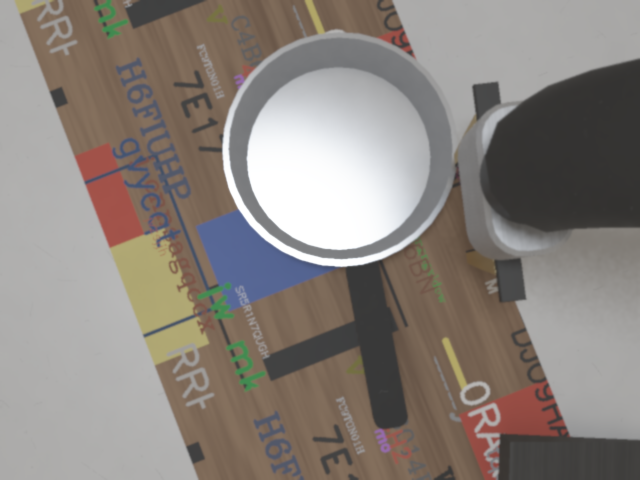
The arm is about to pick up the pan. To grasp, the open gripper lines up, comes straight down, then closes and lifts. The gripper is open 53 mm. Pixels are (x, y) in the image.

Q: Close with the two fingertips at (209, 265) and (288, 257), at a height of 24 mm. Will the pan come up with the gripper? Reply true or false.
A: false
